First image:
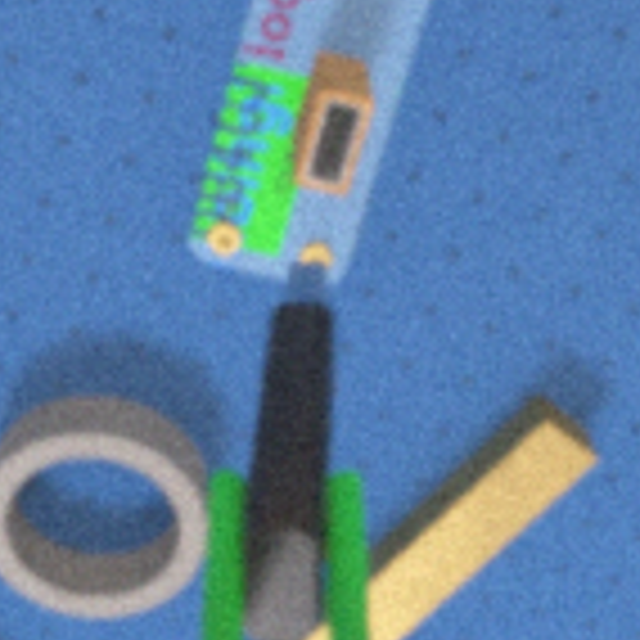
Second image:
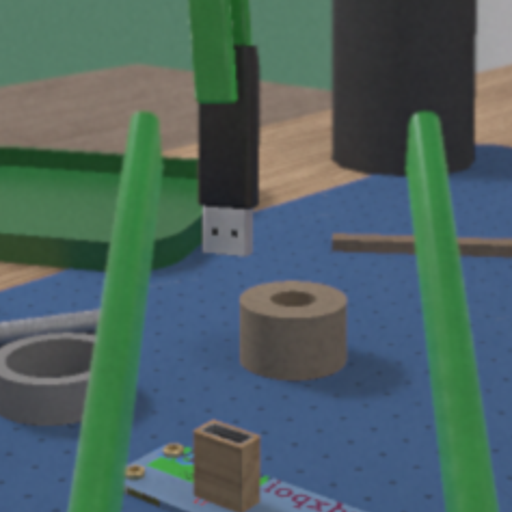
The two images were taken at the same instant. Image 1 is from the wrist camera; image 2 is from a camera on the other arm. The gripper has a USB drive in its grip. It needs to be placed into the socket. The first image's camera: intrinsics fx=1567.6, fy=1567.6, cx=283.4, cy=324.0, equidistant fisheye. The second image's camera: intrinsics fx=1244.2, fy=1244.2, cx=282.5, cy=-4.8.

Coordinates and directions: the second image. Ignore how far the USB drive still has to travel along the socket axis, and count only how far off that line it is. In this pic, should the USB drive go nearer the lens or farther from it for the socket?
Nearer
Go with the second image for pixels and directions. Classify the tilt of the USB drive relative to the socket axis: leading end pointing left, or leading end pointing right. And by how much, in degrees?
0 degrees
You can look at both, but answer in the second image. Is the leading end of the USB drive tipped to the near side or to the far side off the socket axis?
near side
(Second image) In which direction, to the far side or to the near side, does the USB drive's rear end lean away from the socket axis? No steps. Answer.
far side
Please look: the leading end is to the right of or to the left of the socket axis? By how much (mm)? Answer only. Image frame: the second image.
0.3 mm right
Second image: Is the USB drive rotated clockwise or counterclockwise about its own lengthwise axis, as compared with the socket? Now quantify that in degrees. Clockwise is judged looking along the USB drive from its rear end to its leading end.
15 degrees counterclockwise
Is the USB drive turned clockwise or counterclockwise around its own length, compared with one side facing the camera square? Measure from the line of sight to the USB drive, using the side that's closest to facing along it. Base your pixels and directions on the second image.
clockwise
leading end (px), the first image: [308, 303]
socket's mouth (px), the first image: [334, 143]
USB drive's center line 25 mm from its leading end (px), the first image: [296, 421]
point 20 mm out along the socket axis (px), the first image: [341, 201]
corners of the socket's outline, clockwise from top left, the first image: [329, 101], [361, 109], [338, 184], [307, 177]
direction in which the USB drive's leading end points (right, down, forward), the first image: [0.06, -0.52, 0.85]
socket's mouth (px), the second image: [226, 433]
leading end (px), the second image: [228, 253]
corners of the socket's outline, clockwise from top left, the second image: [201, 430], [214, 423], [252, 436], [240, 443]
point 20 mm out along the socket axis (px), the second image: [226, 356]
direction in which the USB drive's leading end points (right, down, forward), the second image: [-0.01, 1.00, 0.01]
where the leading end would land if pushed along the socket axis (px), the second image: [228, 423]
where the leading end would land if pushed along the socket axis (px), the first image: [297, 156]
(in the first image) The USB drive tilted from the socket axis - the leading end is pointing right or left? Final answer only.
right
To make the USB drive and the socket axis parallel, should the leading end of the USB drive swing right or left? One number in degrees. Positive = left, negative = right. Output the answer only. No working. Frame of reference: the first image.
5
